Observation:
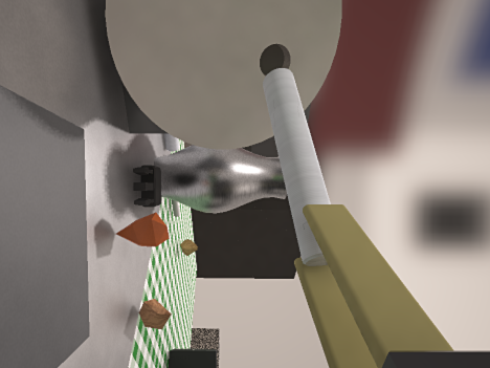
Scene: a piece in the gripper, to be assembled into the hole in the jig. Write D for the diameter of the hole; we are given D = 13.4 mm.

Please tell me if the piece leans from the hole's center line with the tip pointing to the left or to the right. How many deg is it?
7 deg left
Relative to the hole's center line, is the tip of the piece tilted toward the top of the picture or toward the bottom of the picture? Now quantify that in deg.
34 deg up
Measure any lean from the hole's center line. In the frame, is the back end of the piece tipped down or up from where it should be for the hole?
down
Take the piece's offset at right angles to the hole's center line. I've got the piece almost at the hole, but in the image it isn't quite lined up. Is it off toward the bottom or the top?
bottom
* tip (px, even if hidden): (277, 80)
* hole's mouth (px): (275, 61)
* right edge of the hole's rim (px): (290, 61)
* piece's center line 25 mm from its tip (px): (289, 126)
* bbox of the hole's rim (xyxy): [259, 43, 290, 78]
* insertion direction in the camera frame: [0.02, -0.52, 0.86]
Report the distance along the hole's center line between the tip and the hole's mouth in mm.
Hard to tell from nearly end-on: probably 0 to 15 mm. A look from the side would help.
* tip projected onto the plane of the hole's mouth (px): (274, 78)
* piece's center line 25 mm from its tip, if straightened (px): (288, 88)
